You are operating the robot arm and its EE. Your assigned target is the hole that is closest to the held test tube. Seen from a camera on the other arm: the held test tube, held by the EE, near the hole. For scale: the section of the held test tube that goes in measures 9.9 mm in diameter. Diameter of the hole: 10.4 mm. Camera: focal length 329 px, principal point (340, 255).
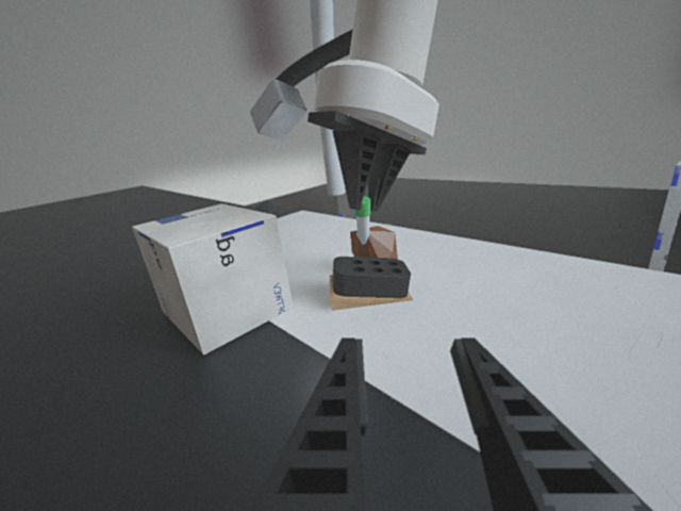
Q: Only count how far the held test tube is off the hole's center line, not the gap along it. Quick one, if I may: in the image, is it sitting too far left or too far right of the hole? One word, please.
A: right
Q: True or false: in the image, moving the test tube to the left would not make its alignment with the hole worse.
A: True
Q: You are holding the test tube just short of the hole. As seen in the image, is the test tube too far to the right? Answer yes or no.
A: Yes
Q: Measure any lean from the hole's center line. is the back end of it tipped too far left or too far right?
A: left
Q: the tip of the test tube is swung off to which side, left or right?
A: right
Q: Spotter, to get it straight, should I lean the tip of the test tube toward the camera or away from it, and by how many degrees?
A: Toward the camera, 18°
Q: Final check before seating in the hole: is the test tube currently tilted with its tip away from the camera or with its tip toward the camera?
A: It is tilted with its tip 18° away from the camera.
